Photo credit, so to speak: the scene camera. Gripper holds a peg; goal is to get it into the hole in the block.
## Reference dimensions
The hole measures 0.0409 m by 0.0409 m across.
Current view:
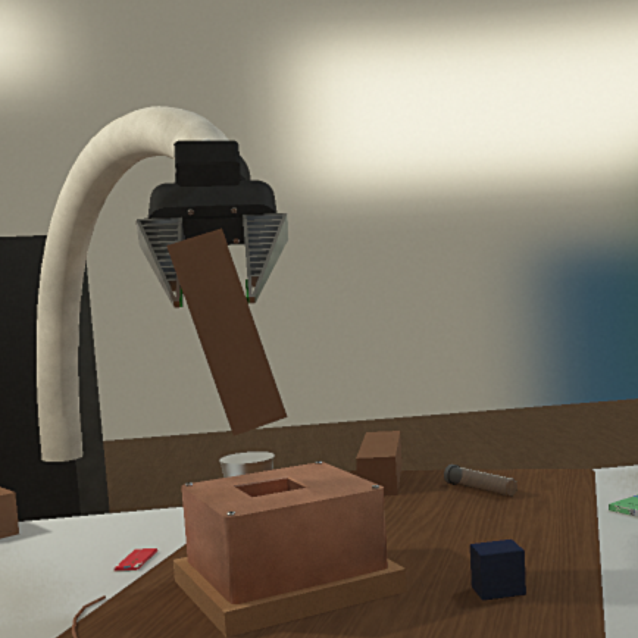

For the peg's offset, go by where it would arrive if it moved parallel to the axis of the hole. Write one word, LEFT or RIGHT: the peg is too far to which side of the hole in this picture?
LEFT

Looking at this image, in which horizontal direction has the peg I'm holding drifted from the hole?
To the left.

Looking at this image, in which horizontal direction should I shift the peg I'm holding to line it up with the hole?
To the right.

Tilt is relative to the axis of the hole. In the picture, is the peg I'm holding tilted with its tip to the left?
No

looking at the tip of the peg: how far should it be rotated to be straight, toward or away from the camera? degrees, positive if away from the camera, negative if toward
+7.3°

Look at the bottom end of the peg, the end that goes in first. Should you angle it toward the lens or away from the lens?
away

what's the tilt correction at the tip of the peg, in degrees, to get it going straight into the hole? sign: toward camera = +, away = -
-7.3°
